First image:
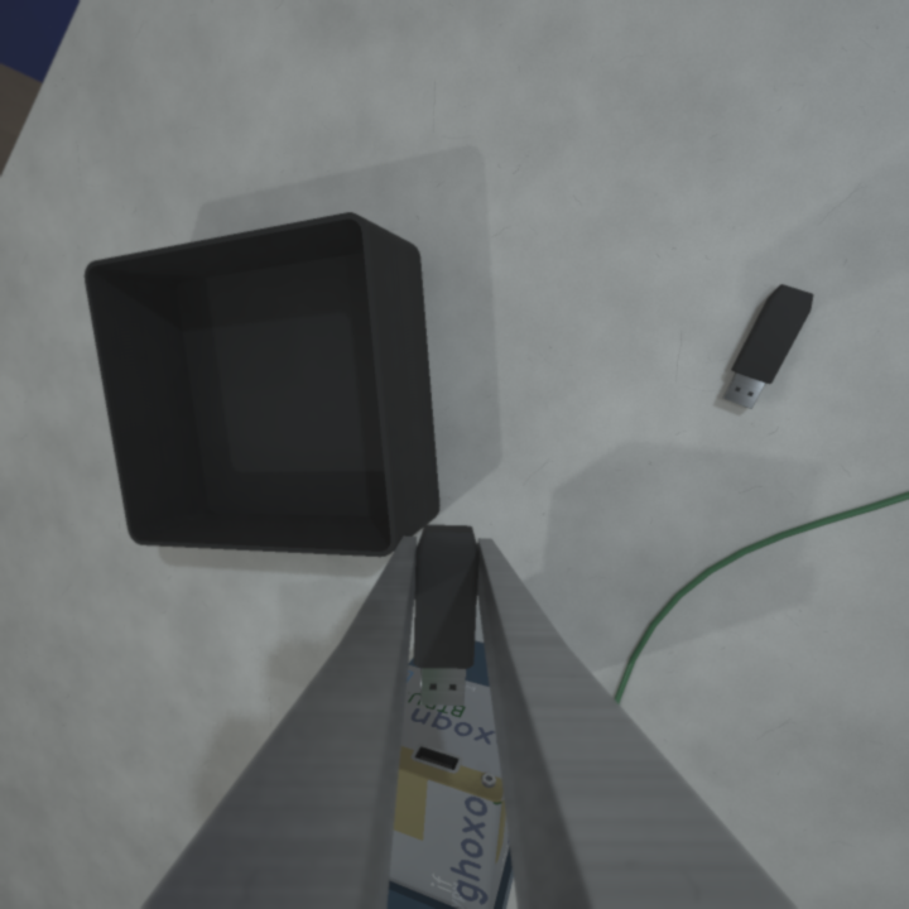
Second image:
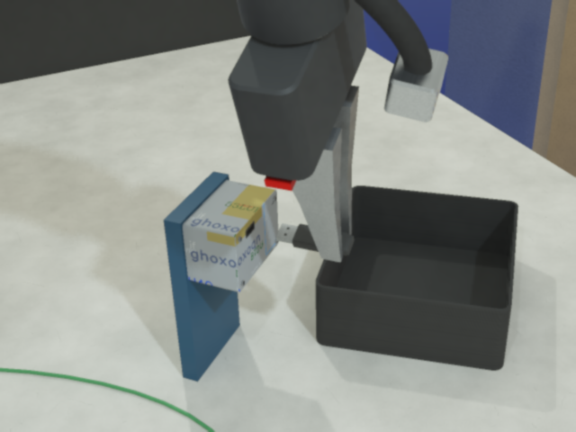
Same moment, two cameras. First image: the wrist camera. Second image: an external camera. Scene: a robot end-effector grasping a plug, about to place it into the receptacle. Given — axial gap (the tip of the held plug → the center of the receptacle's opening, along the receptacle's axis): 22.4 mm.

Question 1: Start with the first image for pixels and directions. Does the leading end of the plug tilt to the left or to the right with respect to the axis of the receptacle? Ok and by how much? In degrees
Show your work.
Leading end at (442, 700)
30 mm back along its center line: (445, 599)
If it were straight, that would be at (450, 600)
The difference has a component of 4.5 px to the left
At about 3.78 px/mm, that's 4.5 / 3.78 = 1.2 mm
Its tail end leans asin(1.2 / 30) = 2° that way, so its leading end points to the right
Final answer: 2 degrees right
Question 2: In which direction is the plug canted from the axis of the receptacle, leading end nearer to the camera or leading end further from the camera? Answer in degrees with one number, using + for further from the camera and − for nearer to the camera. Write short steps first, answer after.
If it were straight, the plug would be seen about 53° from end-on
It's seen about 54° from end-on
Its tail end leans 54 - 53 = 1° further from the camera, so its leading end points nearer to the camera
Final answer: -1
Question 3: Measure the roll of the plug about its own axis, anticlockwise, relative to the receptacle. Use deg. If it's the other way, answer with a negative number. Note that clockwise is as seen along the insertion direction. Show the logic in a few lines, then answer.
Across its leading end, its midline runs from (420, 700) to (463, 700)
Matched to the receptacle, that would run from (421, 695) to (462, 705)
So it's rolled about 20° anticlockwise
Final answer: 20
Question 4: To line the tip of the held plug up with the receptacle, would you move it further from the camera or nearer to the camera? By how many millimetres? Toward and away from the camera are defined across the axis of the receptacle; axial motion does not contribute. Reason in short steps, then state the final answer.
The first image: leading end at (442, 700), receptacle at (436, 758)
The second image: leading end at (279, 232), receptacle at (250, 229)
Let g be the gap along the axis, d the offset away from the first image's camera, and s the offset to the right in the first image
s ≈ 0.2 mm
In the first image it looks 13.8 mm out along the axis: 0.75 g + 0.66 d = 13.8
In the second image it looks -2.6 mm across the axis (down is positive): 0.61 d + 0.79 s = -2.6
Solving: g = 22.4 mm, d = -4.5 mm
Final answer: 4.5 mm further
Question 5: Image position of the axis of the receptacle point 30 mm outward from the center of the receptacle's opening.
(444, 666)
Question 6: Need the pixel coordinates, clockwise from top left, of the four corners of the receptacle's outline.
(420, 746), (459, 758), (454, 770), (414, 757)
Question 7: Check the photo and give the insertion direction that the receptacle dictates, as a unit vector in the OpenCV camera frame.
[-0.08, 0.98, 0.20]
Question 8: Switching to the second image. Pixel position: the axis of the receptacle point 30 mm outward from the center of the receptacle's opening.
(290, 238)
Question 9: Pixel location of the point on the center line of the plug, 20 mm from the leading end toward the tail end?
(307, 237)
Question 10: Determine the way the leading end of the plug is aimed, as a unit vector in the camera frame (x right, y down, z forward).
[-0.93, -0.17, 0.32]
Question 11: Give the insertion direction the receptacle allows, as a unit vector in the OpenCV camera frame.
[-0.92, -0.19, 0.35]
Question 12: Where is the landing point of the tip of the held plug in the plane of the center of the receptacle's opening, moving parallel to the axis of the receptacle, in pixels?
(248, 225)
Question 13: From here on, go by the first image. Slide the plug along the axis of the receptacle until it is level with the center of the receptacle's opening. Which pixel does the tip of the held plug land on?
(436, 770)
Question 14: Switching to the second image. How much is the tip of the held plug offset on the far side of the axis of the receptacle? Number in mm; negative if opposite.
-3.6
